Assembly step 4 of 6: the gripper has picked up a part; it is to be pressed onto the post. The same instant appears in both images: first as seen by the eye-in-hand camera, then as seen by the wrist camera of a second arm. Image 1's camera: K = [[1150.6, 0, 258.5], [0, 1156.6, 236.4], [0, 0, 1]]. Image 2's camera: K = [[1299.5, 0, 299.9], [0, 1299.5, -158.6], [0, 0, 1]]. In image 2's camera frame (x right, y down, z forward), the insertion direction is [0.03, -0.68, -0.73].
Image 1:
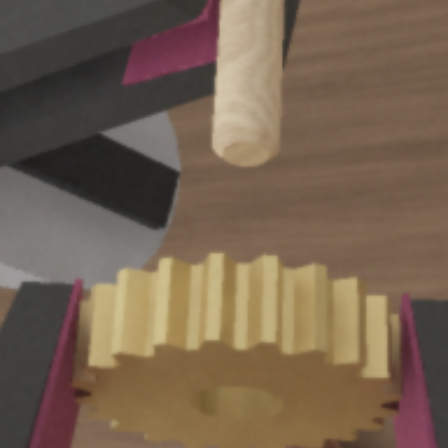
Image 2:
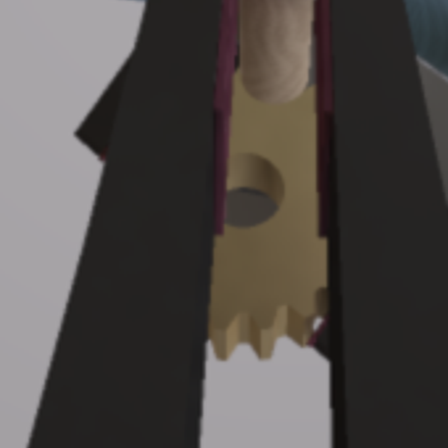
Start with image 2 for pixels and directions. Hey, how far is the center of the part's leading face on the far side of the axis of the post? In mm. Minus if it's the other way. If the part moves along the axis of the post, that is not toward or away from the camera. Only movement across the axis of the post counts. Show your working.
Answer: Image 2: leading end at [243, 189], post at [274, 80]
Image 1: leading end at [239, 325], post at [245, 154]
Let g be the gap along the axis, d the offset away from image 2's camera, and s the offset to the right in image 2
s ≈ -3.9 mm
In image 2 it looks 14.6 mm out along the axis: 0.54 g - 0.84 d - 0.02 s = 14.6
In image 1 it looks 20.5 mm out along the axis: 0.85 g - 0.39 d - 0.35 s = 20.5
Solving: g = 20.7 mm, d = -4.0 mm
=> -4.0

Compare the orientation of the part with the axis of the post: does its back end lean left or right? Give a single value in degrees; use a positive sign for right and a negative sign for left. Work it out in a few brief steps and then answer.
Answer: Leading end at [243, 189]
10 mm back along its center line: [243, 223]
If it were straight, that would be at [243, 224]
The difference has a component of 0.3 px left
At about 7.12 px/mm, that's 0.3 / 7.12 = 0.0 mm
Its back end leans asin(0.0 / 10) = 0° that way
=> 0
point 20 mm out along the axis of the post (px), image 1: [238, 300]
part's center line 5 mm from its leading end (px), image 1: [238, 364]
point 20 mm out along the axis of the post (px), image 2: [272, 160]
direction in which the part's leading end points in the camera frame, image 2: [0.03, -0.68, -0.73]
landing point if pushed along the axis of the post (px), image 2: [242, 107]
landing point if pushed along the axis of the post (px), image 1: [246, 177]
